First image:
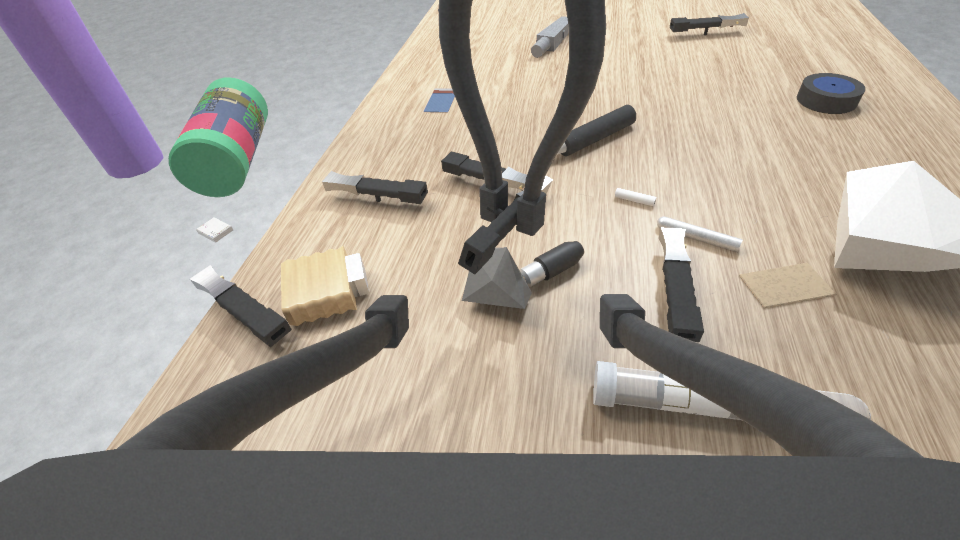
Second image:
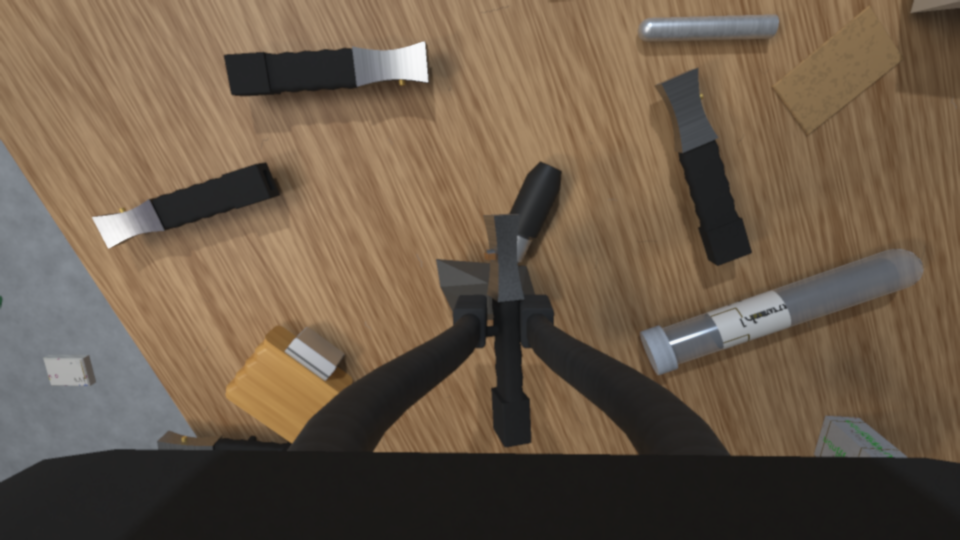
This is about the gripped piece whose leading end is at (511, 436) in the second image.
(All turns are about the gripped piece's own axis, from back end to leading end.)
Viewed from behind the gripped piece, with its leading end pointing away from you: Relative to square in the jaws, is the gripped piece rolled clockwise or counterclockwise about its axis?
counterclockwise
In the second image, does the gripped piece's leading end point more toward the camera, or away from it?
away
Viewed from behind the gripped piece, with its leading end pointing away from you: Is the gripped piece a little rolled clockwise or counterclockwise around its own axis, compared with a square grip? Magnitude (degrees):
counterclockwise, 16°
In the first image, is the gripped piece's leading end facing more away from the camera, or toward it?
toward
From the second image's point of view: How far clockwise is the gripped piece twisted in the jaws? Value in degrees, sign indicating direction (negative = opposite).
-16
